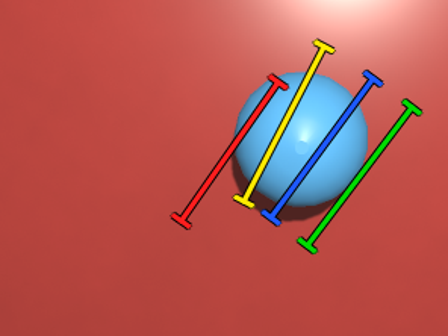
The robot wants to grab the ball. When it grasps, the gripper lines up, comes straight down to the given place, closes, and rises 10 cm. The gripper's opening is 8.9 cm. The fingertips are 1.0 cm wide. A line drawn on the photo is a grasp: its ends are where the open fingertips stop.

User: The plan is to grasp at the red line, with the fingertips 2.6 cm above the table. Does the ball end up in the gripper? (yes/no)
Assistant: no
